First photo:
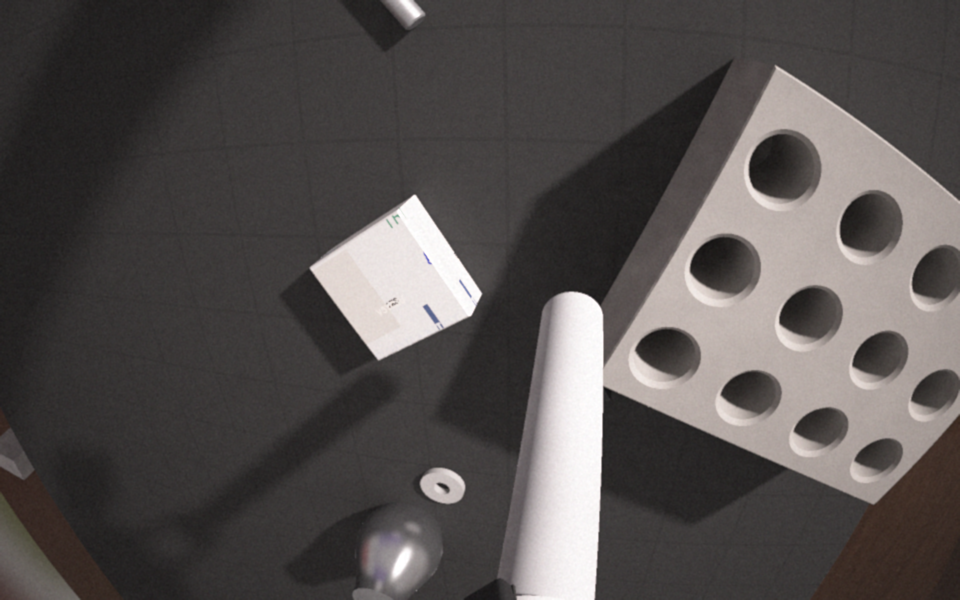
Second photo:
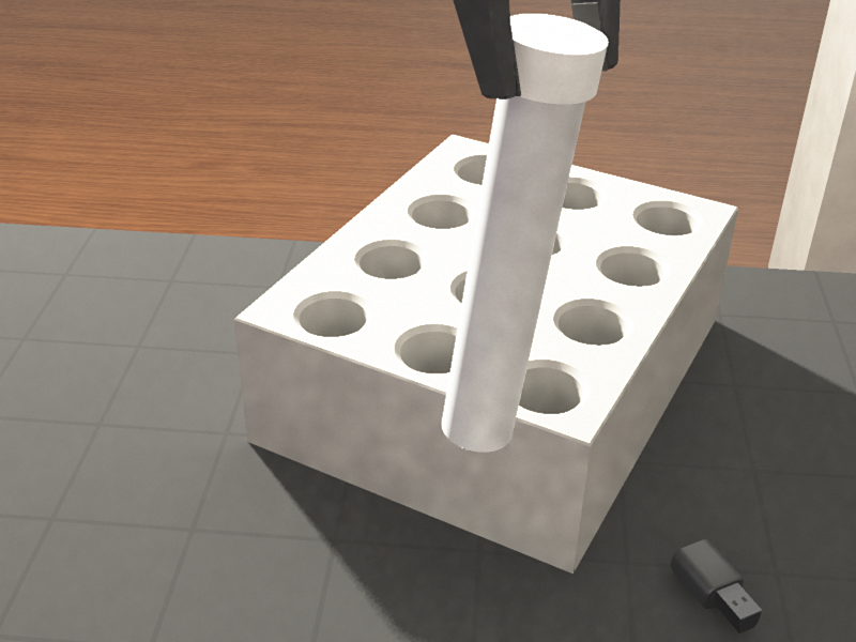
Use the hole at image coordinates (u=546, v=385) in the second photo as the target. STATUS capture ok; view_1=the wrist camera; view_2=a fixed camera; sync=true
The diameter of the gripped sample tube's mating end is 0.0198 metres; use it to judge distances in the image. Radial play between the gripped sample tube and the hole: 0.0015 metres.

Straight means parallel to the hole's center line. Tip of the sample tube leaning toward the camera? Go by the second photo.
Yes

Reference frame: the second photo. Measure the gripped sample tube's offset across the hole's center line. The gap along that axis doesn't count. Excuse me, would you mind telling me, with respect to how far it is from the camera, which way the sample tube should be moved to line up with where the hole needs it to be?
Farther from the camera

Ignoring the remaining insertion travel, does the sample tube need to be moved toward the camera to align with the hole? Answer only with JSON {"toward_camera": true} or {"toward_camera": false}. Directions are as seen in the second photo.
{"toward_camera": false}

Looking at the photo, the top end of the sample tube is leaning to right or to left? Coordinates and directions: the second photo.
right

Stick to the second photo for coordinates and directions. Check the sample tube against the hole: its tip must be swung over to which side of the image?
Right
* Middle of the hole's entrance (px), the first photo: (665, 358)
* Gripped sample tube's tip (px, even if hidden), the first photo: (572, 316)
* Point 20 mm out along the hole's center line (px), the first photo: (669, 392)
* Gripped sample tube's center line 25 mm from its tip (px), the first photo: (568, 365)
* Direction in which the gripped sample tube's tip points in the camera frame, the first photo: [0.18, -0.55, 0.82]
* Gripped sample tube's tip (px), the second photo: (476, 430)
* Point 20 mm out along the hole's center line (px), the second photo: (551, 333)
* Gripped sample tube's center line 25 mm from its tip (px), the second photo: (490, 359)
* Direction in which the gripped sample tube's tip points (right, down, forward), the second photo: [-0.12, 0.82, 0.56]
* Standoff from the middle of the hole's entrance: 10 mm
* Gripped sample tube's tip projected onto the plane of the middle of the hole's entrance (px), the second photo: (475, 457)
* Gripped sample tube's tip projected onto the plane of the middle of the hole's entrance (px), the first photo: (574, 302)
